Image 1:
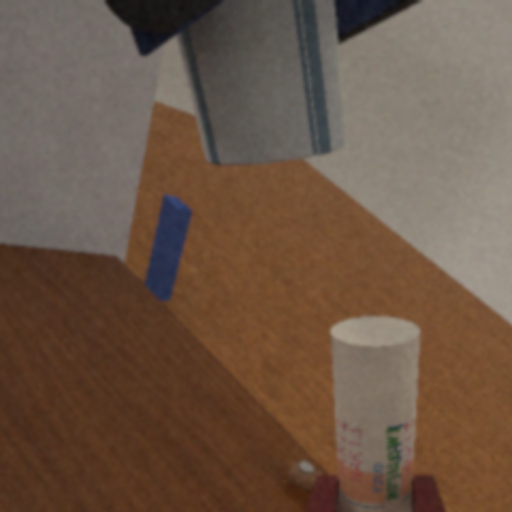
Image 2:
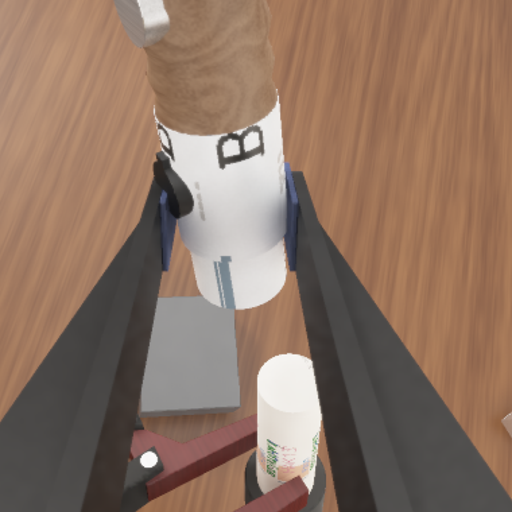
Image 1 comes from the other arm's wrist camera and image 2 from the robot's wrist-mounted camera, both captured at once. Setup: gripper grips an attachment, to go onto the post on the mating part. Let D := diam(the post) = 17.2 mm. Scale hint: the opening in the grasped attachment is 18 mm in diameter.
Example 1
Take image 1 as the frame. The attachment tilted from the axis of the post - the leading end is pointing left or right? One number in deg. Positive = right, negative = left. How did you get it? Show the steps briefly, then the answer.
Leading end at (277, 153)
10 mm back along its center line: (263, 67)
If it were straight, that would be at (269, 67)
The difference has a component of 6.1 px left
At about 7.19 px/mm, that's 6.1 / 7.19 = 0.8 mm
Its tail end leans asin(0.8 / 10) = 5° that way, so its leading end points right
=> +5
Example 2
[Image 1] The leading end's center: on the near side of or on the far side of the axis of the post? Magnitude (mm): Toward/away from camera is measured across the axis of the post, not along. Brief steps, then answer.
Image 1: leading end at (277, 153), post at (375, 330)
Image 2: leading end at (241, 276), post at (291, 382)
Let g be the gap along the axis, d the offset away from image 1's camera, and s the offset to the right in image 1
s ≈ -15.3 mm
In image 1 it looks 25.5 mm out along the axis: 0.95 g + 0.31 d + 0.02 s = 25.5
In image 2 it looks -13.3 mm across the axis (right is positive): 0.77 d + 0.64 s = -13.3
Solving: g = 28.7 mm, d = -4.6 mm
=> near side, 4.6 mm
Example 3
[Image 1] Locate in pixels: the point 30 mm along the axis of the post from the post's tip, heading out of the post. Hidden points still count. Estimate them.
(375, 141)
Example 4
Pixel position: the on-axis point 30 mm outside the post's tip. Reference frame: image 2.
(295, 305)
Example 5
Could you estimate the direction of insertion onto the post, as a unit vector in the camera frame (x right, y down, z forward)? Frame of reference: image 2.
[0.03, 0.76, 0.65]
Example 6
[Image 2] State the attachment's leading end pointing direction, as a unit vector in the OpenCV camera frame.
[0.11, 0.79, 0.61]
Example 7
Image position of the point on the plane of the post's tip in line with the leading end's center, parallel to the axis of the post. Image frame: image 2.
(242, 349)
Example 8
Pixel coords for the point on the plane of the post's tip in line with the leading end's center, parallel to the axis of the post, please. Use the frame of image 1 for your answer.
(295, 340)
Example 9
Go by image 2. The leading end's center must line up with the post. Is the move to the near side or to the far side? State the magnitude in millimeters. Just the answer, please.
near side, 9.6 mm
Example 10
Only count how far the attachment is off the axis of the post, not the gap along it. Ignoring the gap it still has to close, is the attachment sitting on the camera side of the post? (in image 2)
No
